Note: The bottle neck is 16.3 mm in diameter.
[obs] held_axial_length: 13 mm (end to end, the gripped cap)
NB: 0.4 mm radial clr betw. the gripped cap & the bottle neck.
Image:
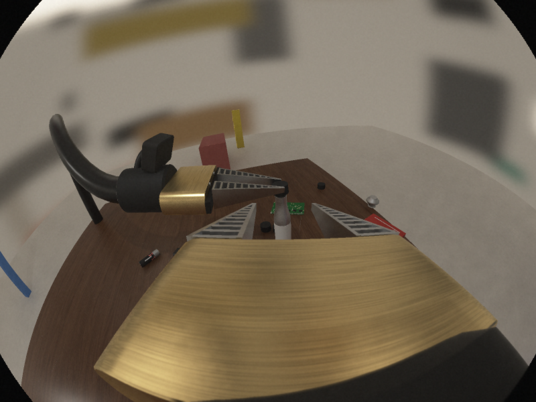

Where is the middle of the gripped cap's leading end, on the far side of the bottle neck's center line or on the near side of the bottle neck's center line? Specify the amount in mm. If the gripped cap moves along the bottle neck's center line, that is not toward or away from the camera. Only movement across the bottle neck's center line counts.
Can't tell exactly from this view: probably between 5 mm to the near side and 7 mm to the far side. I'd look again from closer, or from another side.
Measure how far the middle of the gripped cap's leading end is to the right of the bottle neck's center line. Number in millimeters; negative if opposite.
0
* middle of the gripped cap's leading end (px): (280,192)
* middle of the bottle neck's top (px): (280,194)
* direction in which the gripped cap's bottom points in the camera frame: [0.14, 0.85, 0.51]
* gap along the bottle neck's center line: 4 mm
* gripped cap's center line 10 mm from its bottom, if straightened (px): (280,186)
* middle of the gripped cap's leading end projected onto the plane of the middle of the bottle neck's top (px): (280,195)
